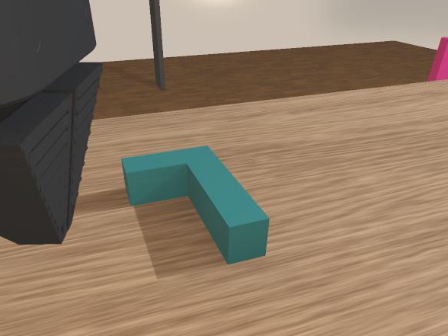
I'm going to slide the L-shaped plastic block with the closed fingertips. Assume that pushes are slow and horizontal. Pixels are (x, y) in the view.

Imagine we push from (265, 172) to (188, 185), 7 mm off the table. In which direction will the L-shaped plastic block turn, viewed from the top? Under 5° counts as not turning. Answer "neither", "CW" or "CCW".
CCW

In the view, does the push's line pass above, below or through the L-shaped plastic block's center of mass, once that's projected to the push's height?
Above it

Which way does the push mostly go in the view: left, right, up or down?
left
